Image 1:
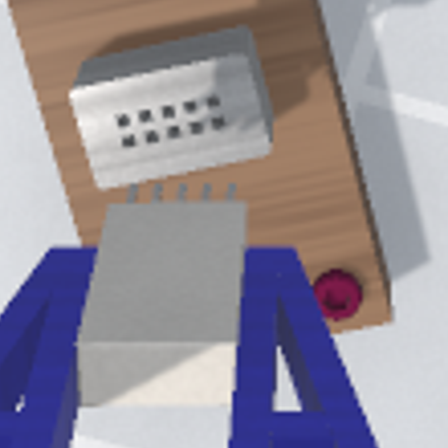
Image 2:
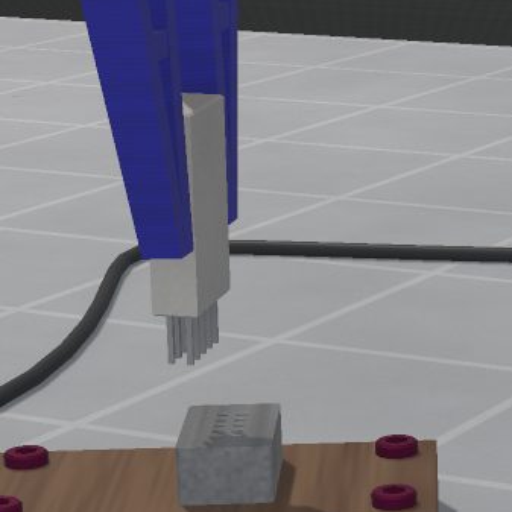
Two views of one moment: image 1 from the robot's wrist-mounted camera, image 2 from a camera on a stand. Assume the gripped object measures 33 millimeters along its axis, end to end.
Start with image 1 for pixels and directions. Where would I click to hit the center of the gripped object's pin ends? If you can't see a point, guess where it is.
[183, 197]

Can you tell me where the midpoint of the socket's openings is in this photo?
[170, 122]

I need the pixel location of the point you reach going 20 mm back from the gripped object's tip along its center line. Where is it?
[168, 297]

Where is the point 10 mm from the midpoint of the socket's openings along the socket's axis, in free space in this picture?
[161, 165]

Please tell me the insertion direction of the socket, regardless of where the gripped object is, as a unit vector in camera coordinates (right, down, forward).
[0.03, -0.27, 0.96]

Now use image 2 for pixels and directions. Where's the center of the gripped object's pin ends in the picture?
[193, 352]

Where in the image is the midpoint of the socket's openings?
[229, 425]

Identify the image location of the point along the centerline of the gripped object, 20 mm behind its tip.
[188, 203]

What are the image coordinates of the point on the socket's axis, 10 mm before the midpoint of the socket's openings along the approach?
[225, 352]

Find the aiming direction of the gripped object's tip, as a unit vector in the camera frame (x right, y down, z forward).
[-0.01, 0.95, 0.30]

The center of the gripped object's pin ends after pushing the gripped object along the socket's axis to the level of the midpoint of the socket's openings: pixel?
[198, 429]

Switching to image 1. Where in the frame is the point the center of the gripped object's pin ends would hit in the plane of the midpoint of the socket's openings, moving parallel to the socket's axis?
[191, 151]

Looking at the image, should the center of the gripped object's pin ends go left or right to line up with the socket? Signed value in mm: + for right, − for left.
-2.9

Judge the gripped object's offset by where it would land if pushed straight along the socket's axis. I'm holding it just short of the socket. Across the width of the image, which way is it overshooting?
To the right.

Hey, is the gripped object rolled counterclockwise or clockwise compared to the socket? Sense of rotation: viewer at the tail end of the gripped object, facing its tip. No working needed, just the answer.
clockwise

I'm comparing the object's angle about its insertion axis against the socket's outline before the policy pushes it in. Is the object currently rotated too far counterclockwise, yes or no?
No.

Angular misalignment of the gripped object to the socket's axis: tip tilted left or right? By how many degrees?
1° left

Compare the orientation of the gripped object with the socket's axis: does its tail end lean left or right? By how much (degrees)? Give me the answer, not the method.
1° right

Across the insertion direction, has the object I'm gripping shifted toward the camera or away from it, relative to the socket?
It has shifted away from the camera.

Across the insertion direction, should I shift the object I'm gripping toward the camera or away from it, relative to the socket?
I should shift it toward the camera.

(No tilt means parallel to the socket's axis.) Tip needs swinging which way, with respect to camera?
Toward the camera.
